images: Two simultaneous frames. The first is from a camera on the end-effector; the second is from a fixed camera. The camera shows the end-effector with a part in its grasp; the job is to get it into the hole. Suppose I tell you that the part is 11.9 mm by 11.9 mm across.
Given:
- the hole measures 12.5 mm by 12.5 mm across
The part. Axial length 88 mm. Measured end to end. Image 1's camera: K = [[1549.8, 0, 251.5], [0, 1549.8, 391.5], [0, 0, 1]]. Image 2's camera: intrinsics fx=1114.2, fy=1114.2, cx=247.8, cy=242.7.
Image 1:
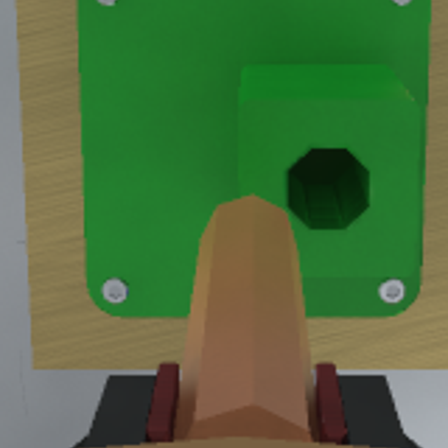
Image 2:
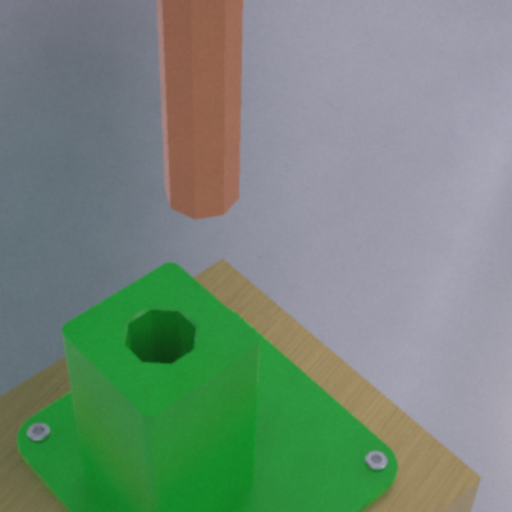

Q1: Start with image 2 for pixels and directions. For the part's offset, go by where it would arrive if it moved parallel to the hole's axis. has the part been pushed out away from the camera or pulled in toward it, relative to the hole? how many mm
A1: pushed out away from the camera, 8.9 mm

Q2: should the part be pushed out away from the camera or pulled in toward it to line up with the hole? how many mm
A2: pulled in toward the camera, 8.9 mm

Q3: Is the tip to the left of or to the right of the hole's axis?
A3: Right

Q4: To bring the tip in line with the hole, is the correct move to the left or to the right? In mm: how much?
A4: Left, 8.1 mm
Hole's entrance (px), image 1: (328, 189)
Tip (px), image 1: (248, 241)
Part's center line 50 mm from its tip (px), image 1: (247, 346)
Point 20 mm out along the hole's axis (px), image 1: (335, 216)
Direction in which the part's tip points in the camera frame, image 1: [0.00, -0.31, 0.95]
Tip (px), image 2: (202, 193)
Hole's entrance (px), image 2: (160, 334)
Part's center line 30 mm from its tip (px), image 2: (200, 49)
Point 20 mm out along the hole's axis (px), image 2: (156, 258)
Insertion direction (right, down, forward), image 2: [-0.02, 0.70, 0.71]
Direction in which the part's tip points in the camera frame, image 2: [-0.02, 0.70, 0.71]
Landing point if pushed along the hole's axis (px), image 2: (203, 296)
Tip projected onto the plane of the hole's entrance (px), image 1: (249, 203)

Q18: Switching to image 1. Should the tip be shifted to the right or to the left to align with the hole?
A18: Right

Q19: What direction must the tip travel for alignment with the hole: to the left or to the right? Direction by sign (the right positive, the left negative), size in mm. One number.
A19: 11.9

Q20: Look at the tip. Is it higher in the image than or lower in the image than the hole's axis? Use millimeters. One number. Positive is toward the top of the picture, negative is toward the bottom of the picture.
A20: -2.1
